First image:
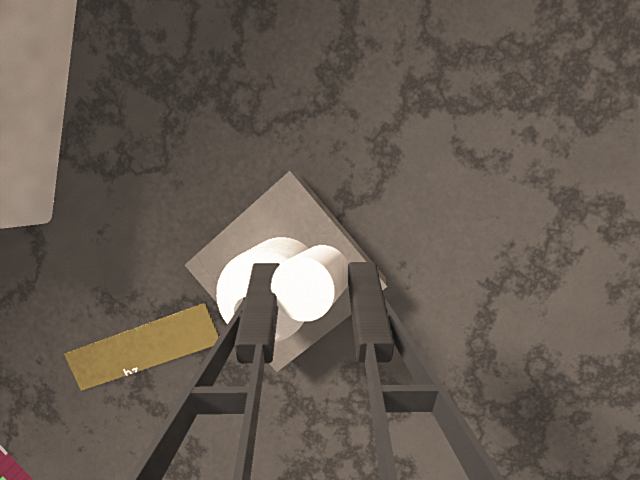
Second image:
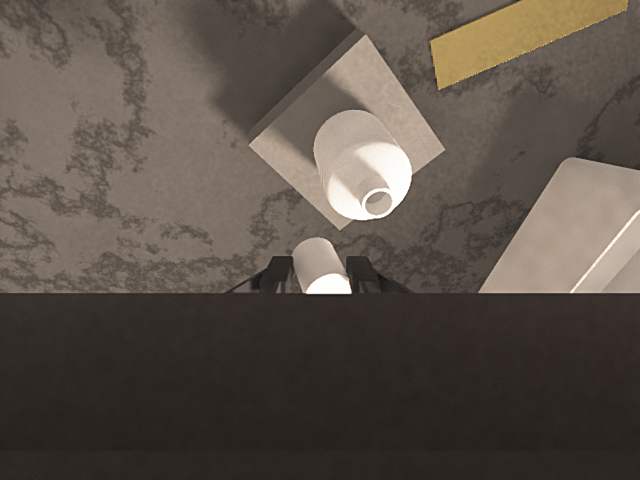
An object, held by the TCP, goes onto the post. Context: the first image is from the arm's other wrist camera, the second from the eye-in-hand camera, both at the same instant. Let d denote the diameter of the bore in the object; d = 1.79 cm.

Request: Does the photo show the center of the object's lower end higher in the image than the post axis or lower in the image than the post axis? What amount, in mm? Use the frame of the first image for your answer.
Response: Higher, 20 mm

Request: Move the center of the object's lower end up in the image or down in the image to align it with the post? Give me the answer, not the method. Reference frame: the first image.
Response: Down

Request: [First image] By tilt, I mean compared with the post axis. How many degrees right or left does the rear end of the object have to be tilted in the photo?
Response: 9° right.
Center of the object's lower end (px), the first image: (323, 272)
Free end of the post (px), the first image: (249, 312)
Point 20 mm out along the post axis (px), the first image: (232, 329)
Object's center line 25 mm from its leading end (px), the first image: (302, 288)
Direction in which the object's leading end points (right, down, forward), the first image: [0.27, -0.13, 0.95]
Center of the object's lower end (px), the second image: (312, 255)
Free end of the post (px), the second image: (378, 203)
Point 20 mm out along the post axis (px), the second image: (390, 227)
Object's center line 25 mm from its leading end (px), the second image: (328, 291)
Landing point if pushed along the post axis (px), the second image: (310, 243)
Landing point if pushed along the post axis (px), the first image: (326, 267)
